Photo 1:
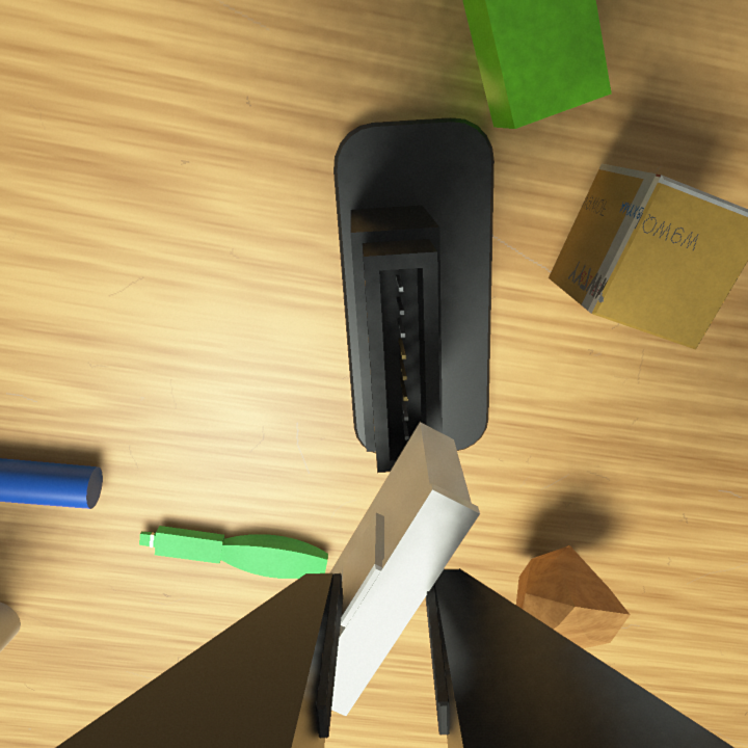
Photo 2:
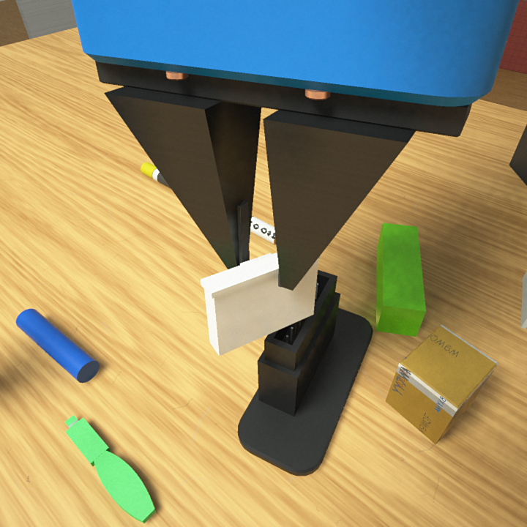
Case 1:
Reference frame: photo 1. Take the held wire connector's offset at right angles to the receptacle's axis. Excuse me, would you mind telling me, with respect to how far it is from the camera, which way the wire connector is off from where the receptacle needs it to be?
Too far from the camera
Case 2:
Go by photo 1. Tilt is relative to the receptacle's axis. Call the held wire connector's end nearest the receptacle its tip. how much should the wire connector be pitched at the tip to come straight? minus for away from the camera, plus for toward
+7°
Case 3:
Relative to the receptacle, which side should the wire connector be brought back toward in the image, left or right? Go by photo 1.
Right
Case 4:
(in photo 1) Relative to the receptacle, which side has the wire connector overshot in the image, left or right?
Left
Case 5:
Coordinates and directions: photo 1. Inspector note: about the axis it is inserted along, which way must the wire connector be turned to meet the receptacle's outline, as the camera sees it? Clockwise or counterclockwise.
counterclockwise
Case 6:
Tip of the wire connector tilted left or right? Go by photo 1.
Right
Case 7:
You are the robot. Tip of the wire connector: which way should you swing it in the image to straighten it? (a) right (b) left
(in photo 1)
b
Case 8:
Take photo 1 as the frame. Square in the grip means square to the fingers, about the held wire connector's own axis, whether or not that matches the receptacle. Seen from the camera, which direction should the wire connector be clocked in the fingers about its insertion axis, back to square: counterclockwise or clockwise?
counterclockwise
